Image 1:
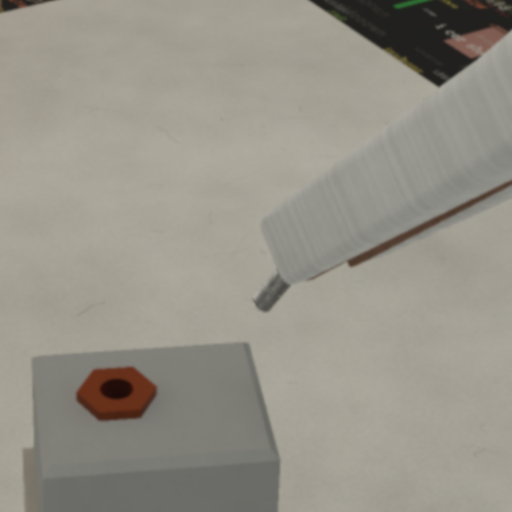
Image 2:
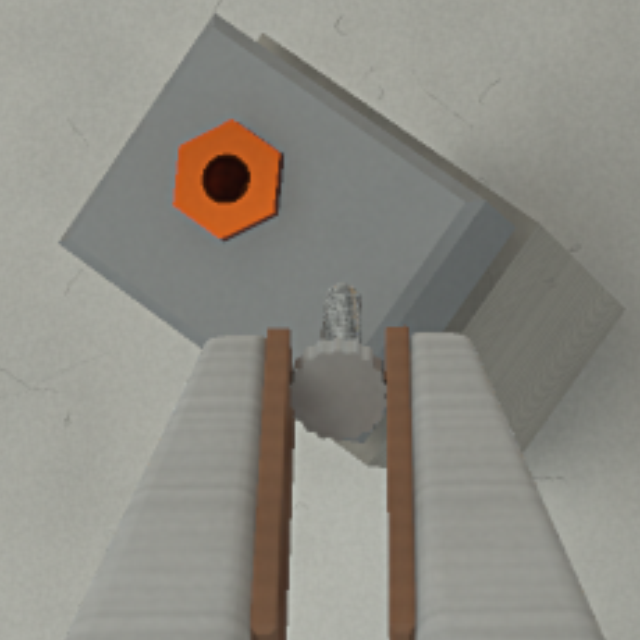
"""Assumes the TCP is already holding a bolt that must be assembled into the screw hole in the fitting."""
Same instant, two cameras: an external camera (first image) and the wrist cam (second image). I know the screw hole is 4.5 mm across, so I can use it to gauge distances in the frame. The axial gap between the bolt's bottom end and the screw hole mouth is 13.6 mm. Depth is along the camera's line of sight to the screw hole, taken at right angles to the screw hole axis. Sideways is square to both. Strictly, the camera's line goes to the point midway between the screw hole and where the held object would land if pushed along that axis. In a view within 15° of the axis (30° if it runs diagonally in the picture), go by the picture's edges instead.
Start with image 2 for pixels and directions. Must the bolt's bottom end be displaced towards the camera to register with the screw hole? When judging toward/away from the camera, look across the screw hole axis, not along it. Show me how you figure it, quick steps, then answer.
Image 2: tip at (342,300), screw hole at (225,179)
Image 1: tip at (260,303), screw hole at (116,388)
Let g be the gap along the axis, d the offset away from image 2's camera, and s the offset downward in image 2
s ≈ 4.6 mm
In image 2 it looks -12.7 mm out along the axis: 0.33 g + 0.94 d - 0.04 s = -12.7
In image 1 it looks 10.6 mm out along the axis: 0.79 g - 0.15 d - 0.59 s = 10.6
Solving: g = 13.4 mm, d = -18.0 mm
=> No
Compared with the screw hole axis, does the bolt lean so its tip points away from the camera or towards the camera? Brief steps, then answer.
Tip at (342,300)
10 mm back along its center line: (340,349)
If it were straight, that would be at (310,286)
The difference has a component of 50.0 px towards the camera
At about 12.88 px/mm, that's 50.0 / 12.88 = 3.9 mm
Its tail end leans asin(3.9 / 10) = 23° that way, so its tip points away from the camera
=> Away
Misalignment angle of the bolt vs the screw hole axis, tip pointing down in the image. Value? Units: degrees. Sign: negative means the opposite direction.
-19
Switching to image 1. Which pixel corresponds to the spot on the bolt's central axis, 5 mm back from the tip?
(280,280)
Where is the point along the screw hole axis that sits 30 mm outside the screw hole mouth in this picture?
(116,195)
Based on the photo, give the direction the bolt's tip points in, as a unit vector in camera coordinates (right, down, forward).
[-0.49, 0.67, 0.56]
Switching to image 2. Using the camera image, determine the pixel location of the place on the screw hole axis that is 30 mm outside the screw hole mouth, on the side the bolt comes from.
(106,112)
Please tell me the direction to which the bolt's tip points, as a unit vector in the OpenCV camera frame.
[0.00, -0.43, 0.90]
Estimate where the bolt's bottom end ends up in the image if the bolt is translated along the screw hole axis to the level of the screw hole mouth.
(379,316)
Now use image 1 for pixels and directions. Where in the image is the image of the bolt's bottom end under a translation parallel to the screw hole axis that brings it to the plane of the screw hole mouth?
(257,388)
